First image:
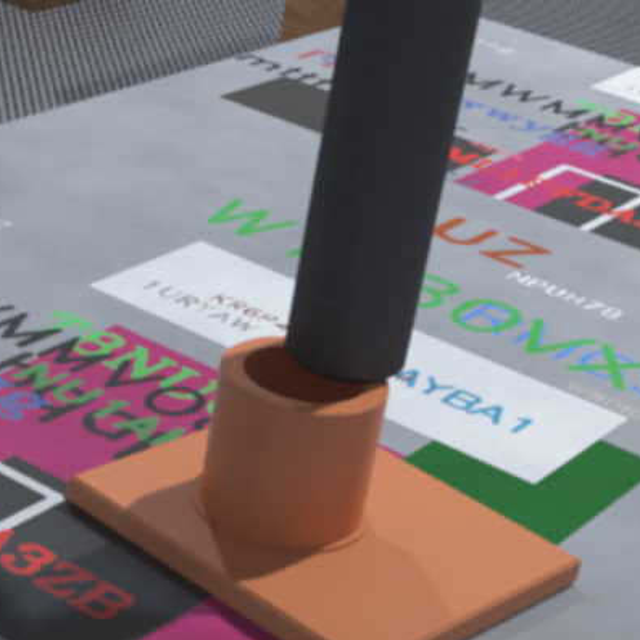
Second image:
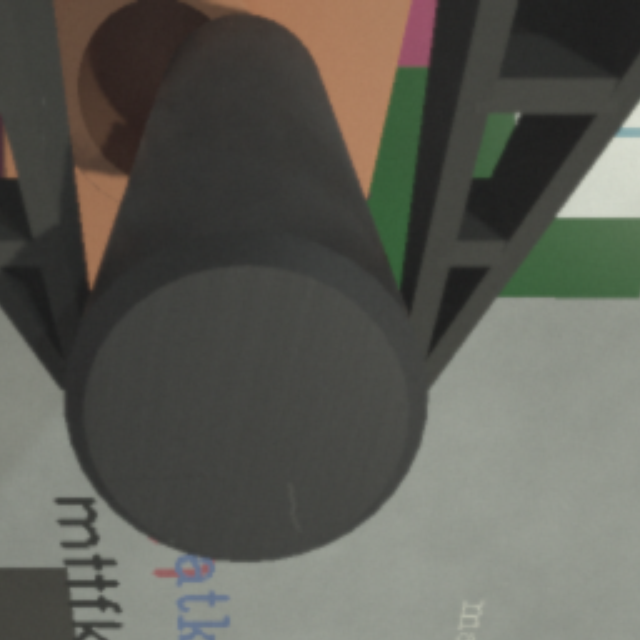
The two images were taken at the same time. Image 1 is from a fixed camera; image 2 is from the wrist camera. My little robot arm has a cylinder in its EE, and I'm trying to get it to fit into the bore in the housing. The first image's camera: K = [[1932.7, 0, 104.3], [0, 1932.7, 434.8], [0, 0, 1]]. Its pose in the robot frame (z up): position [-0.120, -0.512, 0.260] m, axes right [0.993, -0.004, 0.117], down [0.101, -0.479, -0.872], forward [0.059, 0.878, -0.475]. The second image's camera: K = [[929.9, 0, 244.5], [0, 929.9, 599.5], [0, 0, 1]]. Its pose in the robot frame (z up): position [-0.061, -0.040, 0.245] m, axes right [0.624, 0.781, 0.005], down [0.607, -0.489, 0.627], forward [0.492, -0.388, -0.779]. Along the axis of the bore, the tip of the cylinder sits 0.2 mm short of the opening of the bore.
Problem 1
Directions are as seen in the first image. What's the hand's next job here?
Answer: Shift the cylinder 9 mm left and 13 mm closer to the camera. Then slide it straight in.
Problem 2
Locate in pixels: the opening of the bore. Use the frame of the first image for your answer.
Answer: [305, 373]
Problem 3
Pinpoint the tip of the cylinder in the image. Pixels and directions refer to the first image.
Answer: [343, 358]
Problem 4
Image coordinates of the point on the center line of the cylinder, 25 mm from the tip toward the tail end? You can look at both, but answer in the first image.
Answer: [360, 270]
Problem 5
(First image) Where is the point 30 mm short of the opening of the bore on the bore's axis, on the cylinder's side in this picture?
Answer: [325, 265]
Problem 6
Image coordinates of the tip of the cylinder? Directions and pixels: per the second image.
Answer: [242, 108]
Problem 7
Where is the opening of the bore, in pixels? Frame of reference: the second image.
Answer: [162, 97]
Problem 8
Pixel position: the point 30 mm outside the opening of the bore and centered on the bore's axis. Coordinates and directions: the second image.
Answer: [150, 134]
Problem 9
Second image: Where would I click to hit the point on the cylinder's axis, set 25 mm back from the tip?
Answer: [242, 140]
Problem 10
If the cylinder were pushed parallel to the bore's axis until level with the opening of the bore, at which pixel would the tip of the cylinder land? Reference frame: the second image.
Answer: [242, 108]
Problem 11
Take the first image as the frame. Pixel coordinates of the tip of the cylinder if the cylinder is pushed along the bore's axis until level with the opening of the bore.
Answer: [343, 359]
